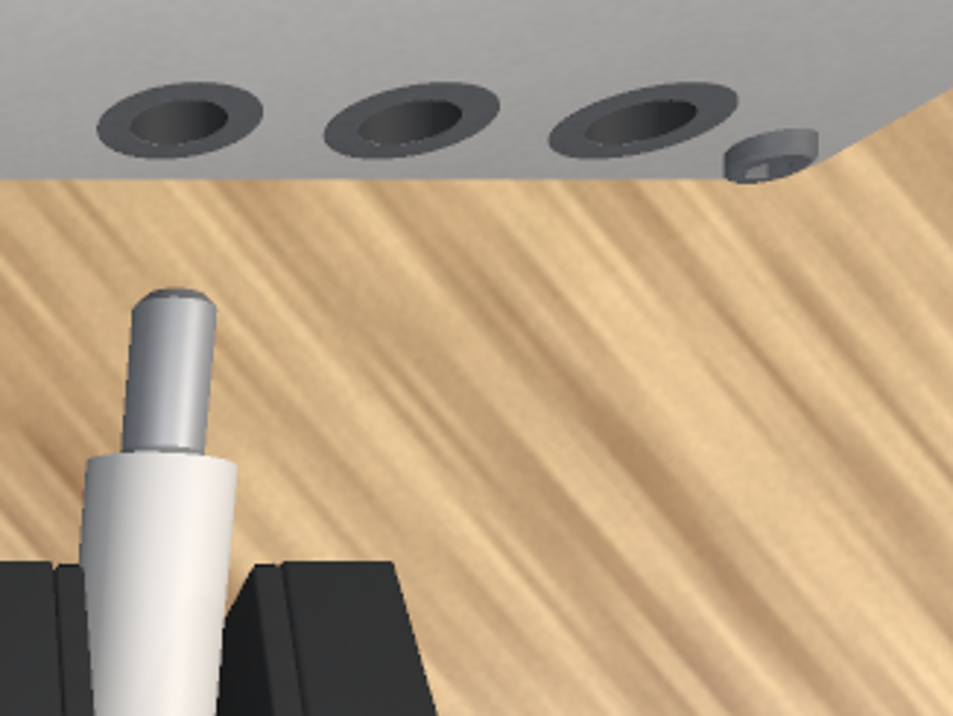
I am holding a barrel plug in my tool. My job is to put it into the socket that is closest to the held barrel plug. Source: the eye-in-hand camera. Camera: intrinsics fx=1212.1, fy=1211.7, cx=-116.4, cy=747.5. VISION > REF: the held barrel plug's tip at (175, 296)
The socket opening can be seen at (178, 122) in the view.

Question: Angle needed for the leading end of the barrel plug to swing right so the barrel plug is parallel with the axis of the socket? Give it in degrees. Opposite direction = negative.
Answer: -4
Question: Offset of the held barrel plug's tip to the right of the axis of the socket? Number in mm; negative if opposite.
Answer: -0.1
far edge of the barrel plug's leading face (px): (175, 305)
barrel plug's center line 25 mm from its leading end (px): (143, 674)
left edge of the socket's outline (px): (130, 127)
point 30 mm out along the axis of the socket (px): (174, 581)
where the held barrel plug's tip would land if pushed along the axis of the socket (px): (177, 123)
